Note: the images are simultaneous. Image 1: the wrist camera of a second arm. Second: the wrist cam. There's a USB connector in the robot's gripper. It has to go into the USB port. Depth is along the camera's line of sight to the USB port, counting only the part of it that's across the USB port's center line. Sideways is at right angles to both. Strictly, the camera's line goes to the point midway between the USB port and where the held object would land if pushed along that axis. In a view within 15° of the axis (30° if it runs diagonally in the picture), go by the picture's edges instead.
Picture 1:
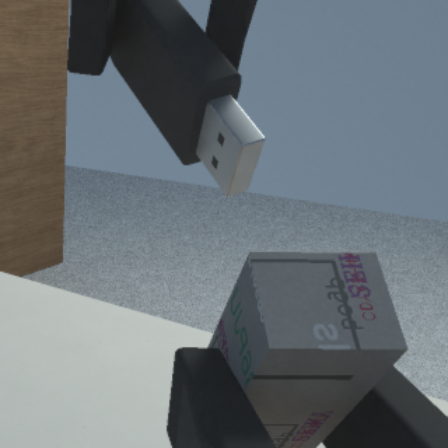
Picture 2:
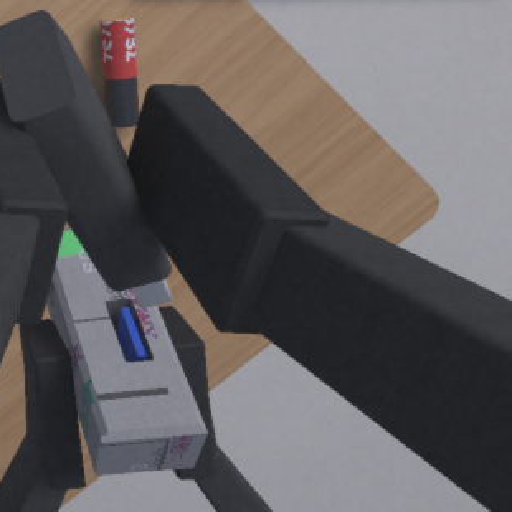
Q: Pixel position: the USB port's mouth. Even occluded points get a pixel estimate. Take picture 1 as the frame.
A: [278, 324]
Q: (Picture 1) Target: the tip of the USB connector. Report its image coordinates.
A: [245, 169]
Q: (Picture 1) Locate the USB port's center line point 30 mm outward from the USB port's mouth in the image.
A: [247, 183]
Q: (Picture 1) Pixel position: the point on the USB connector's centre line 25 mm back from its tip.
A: [178, 80]
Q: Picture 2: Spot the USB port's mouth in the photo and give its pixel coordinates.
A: [128, 329]
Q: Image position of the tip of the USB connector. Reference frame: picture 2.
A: [145, 270]
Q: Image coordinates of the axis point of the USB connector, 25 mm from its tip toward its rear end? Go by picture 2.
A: [96, 181]
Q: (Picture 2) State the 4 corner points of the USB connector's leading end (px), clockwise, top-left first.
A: [119, 241], [149, 233], [174, 301], [142, 309]
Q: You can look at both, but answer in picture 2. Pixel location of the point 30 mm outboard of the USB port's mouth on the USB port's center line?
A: [148, 232]
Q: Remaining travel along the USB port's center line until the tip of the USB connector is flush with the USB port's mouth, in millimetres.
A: 28.1 mm
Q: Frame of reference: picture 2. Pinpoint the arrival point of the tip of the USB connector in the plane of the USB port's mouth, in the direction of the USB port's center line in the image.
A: [126, 358]
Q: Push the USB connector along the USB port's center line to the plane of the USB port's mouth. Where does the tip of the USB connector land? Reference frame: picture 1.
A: [276, 304]
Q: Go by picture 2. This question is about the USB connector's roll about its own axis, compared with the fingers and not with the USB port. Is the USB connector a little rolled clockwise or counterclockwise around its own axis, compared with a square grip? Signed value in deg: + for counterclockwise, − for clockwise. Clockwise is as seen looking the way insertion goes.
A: 0
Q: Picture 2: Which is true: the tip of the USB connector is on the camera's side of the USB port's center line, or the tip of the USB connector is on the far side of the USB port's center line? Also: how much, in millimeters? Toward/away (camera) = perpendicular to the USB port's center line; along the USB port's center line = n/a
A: 5.6 mm to the camera's side
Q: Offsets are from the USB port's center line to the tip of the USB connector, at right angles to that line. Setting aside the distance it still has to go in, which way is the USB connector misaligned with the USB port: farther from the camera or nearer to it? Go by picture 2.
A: Nearer
